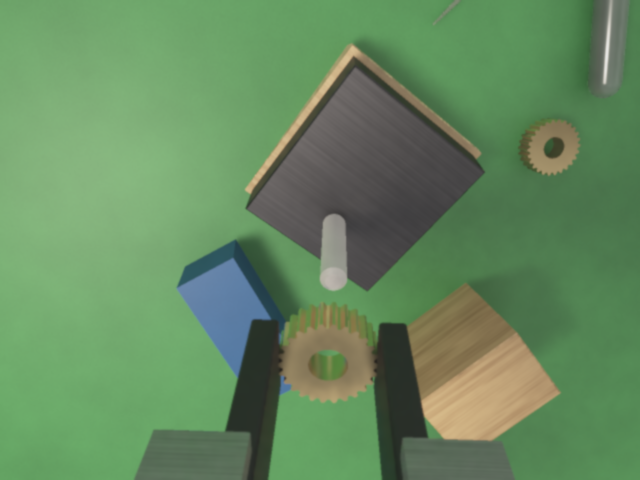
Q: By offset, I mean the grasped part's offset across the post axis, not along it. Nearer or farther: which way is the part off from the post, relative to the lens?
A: Nearer
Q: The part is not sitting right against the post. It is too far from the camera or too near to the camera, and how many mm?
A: Too near to the camera, by 9.0 mm.
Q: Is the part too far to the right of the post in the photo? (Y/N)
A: N
